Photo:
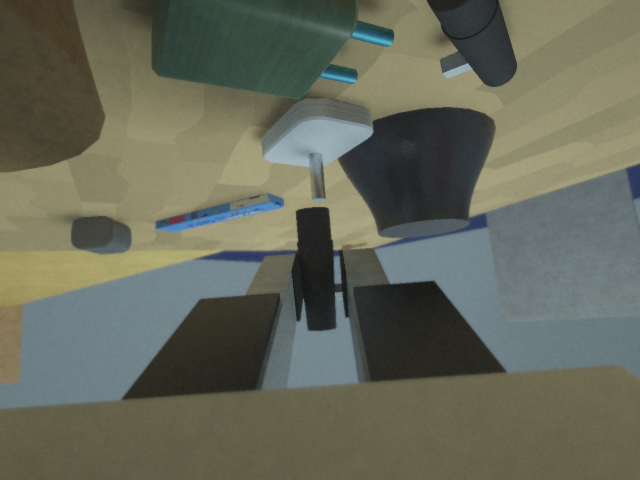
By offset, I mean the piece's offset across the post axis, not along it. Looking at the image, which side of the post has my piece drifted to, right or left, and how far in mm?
Left, 3 mm
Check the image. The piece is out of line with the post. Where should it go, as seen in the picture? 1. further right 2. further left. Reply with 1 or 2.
1
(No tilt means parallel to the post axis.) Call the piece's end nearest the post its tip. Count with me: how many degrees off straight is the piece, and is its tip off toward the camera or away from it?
6 degrees, toward the camera.
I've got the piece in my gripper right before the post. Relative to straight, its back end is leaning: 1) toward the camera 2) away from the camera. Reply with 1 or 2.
2
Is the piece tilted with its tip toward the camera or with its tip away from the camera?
It's tilted 6° with its tip toward the camera.
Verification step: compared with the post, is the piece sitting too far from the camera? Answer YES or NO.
NO
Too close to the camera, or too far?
Too close.
